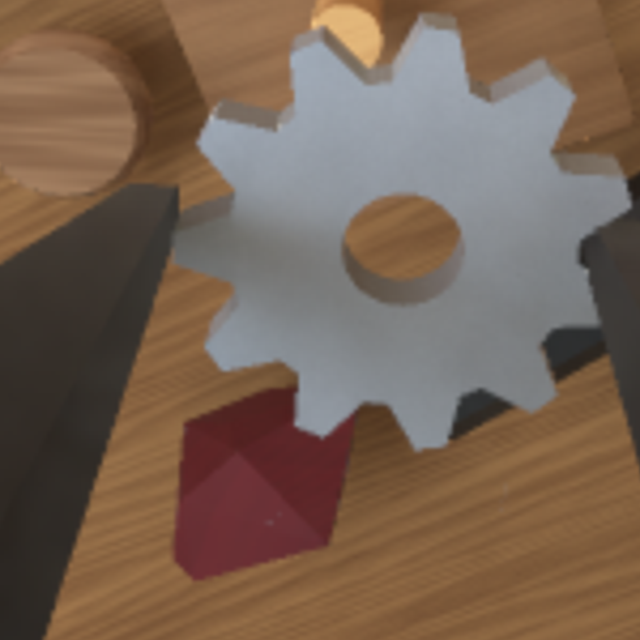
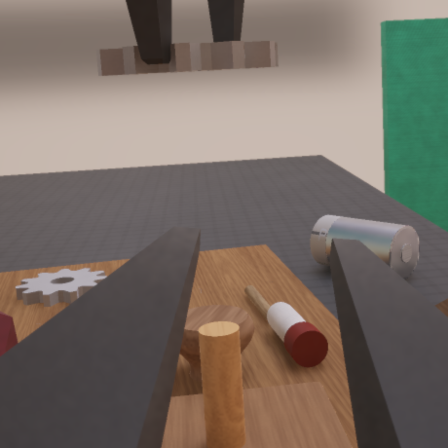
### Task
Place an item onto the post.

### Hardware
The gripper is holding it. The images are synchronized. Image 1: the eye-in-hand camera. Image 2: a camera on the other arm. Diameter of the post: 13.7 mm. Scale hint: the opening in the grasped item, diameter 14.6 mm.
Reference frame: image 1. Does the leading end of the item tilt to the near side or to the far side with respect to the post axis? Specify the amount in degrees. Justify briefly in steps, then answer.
Leading end at [402, 226]
10 mm back along its center line: [403, 260]
If it were straight, that would be at [403, 260]
The difference has a component of 0.0 px to the near side
At about 7.85 px/mm, that's 0.0 / 7.85 = 0.0 mm
Its back end leans asin(0.0 / 10) = 0° that way
Answer: 0 deg
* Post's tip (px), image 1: [345, 41]
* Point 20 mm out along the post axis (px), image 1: [341, 71]
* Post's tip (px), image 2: [218, 328]
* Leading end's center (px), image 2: [189, 71]
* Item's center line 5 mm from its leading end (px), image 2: [188, 54]
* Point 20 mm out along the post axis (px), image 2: [214, 271]
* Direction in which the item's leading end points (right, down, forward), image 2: [0.05, 0.98, 0.17]
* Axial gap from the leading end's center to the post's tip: 85.6 mm
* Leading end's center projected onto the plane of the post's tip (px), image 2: [208, 339]
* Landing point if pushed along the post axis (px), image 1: [396, 45]
